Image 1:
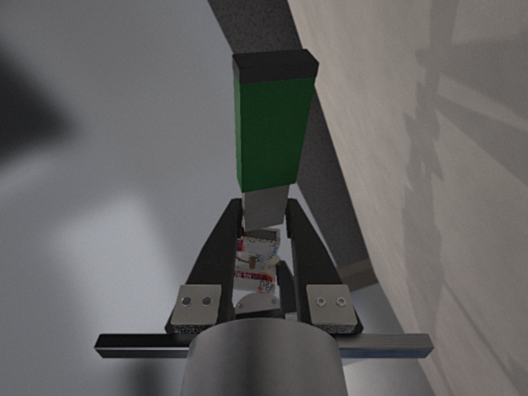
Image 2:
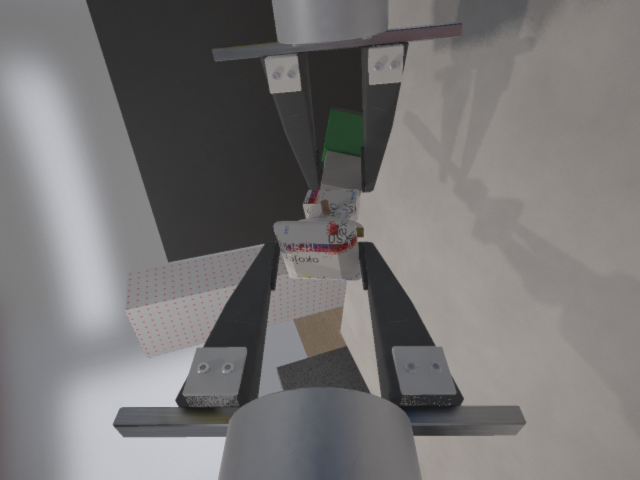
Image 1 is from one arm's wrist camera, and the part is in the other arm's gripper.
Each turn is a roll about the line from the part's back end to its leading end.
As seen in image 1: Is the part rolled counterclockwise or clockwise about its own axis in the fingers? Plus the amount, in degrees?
9° clockwise
